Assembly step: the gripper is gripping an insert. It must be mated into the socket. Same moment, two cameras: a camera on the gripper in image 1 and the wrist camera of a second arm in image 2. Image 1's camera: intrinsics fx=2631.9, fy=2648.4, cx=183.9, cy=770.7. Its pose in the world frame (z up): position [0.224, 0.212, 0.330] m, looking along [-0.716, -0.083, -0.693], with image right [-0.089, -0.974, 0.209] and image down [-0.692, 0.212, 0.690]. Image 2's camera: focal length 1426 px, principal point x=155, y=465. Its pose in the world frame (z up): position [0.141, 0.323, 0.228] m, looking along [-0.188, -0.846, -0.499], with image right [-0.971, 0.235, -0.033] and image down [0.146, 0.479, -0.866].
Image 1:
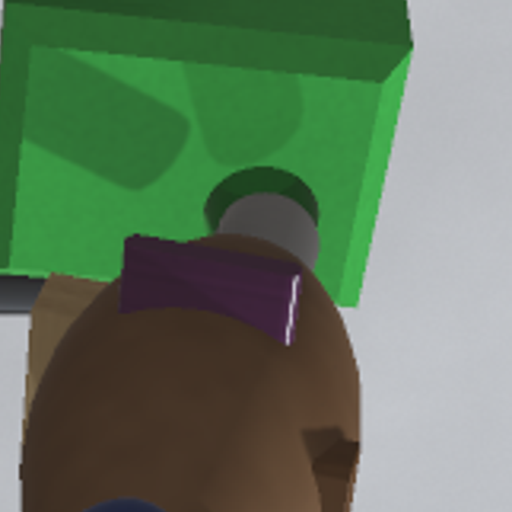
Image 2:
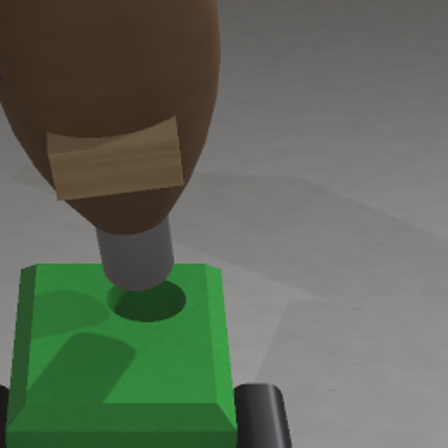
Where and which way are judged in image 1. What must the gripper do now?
Tilt the insert's tail end 11.2° right and 9.6° away from the camera, pivoting on its tip. Move the insert 0.8 mm away from the camera. Then slide it straight in.
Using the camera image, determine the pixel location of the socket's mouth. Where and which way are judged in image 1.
x=260, y=216
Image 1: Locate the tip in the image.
x=269, y=239
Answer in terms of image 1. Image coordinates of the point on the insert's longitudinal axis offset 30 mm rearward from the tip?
x=193, y=441
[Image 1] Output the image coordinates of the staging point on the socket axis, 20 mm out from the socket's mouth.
x=271, y=381
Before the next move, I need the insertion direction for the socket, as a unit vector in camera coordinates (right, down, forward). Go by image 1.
[-0.02, -0.72, 0.70]
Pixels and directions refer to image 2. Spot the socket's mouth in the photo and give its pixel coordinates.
x=146, y=299
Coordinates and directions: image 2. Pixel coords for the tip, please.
x=138, y=265
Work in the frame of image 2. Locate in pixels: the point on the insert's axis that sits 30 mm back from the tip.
x=101, y=35
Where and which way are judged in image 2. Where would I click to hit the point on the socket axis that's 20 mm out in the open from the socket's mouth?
x=147, y=132
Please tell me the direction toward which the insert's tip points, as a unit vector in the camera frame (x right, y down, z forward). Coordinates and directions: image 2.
[0.10, 0.59, 0.80]
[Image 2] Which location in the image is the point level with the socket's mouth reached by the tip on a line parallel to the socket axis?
x=138, y=297
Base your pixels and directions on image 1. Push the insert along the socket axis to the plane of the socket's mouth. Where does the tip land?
x=266, y=207
